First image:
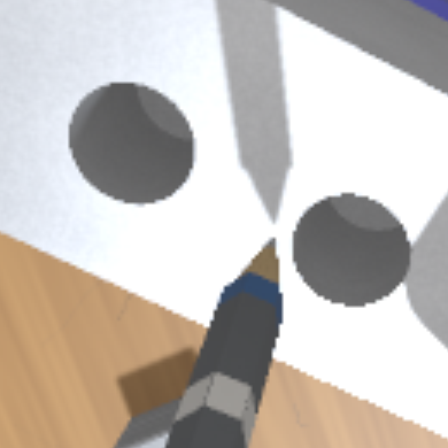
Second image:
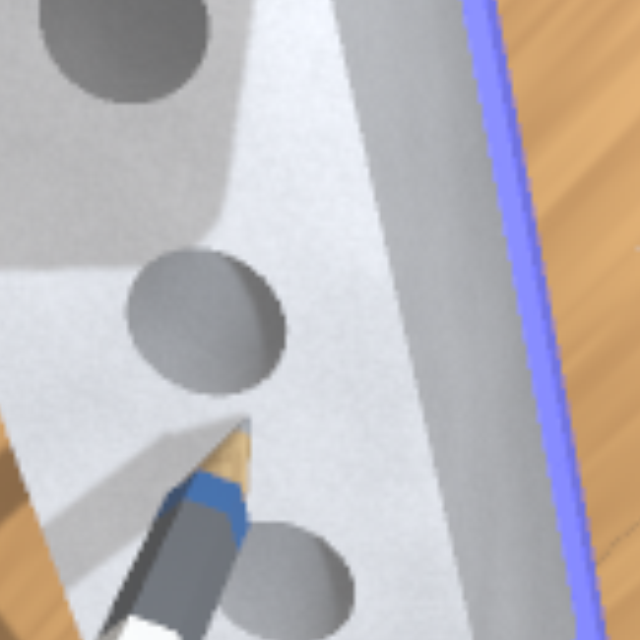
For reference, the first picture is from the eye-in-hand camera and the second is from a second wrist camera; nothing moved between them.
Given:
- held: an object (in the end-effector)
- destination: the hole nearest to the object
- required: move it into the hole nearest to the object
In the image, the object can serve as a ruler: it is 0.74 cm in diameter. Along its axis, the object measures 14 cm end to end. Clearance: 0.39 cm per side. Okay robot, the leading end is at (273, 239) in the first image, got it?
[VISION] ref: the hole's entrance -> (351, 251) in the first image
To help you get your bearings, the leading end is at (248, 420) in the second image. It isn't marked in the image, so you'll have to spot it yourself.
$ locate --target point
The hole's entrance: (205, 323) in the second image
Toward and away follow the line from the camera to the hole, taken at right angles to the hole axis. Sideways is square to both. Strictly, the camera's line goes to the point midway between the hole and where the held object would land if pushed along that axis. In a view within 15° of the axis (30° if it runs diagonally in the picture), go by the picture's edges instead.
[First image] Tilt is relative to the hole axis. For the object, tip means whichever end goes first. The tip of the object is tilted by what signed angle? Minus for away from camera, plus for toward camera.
+5°
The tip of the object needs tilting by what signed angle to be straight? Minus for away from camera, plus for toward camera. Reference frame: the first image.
-5°
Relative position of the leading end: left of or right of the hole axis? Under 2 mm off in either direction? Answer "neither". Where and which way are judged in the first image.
left
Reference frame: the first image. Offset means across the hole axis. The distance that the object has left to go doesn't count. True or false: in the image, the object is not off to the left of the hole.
False
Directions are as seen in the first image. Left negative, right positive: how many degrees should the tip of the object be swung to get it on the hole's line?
4°
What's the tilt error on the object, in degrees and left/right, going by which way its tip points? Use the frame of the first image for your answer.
4° left
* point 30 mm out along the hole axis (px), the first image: (318, 342)
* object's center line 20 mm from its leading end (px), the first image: (249, 315)
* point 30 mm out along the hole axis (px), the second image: (95, 507)
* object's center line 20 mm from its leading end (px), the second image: (199, 529)
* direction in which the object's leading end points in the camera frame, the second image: [0.09, -0.57, 0.82]
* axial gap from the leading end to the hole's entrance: 2.2 mm
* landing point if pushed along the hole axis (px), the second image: (254, 408)
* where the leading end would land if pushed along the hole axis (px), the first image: (276, 234)
